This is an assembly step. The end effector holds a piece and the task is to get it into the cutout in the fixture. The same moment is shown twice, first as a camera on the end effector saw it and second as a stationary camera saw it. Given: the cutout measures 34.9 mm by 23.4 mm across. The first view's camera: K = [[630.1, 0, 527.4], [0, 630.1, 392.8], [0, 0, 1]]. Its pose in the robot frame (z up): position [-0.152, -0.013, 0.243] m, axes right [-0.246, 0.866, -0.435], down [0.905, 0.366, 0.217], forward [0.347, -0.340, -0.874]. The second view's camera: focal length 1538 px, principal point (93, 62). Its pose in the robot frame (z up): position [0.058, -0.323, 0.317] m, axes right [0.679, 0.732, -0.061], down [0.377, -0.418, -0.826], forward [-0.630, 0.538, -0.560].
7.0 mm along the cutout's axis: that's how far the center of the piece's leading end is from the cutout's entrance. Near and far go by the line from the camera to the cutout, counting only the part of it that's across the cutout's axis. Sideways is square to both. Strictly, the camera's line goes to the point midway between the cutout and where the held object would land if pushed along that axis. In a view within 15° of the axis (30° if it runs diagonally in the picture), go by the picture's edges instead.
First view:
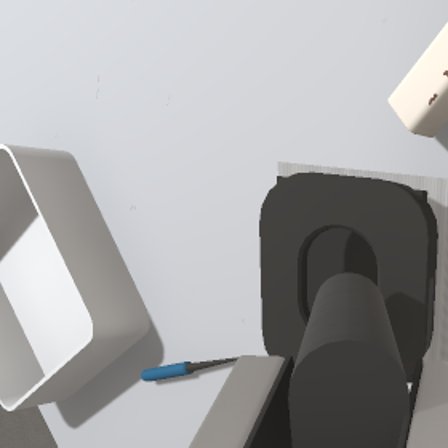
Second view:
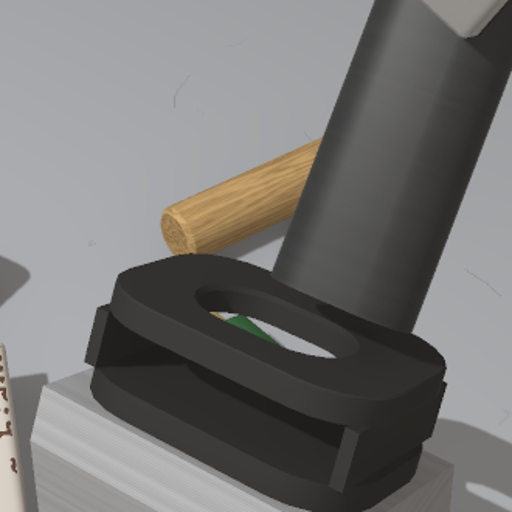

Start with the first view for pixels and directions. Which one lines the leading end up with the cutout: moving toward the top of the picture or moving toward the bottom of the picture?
up
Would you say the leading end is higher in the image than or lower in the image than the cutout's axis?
lower
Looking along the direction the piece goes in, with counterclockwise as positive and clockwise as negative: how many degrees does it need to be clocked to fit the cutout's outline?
-4°
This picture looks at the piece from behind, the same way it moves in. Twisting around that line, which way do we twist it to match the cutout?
Clockwise.
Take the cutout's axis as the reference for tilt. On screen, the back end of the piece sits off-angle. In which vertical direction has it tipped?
Down
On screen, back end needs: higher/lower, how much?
Higher, 8°
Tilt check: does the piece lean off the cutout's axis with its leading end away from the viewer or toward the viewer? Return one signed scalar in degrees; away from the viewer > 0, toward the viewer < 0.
11
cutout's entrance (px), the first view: (338, 285)
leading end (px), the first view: (351, 324)
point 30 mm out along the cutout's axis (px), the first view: (309, 299)
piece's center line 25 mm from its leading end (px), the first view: (351, 343)
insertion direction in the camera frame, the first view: [-0.03, -0.29, 0.96]
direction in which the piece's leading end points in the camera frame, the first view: [-0.26, -0.30, 0.92]
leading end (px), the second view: (340, 303)
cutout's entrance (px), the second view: (275, 319)
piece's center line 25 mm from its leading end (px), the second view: (382, 191)
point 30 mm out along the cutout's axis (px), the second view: (311, 185)
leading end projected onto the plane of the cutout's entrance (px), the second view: (331, 334)
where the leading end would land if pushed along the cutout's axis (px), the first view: (356, 320)
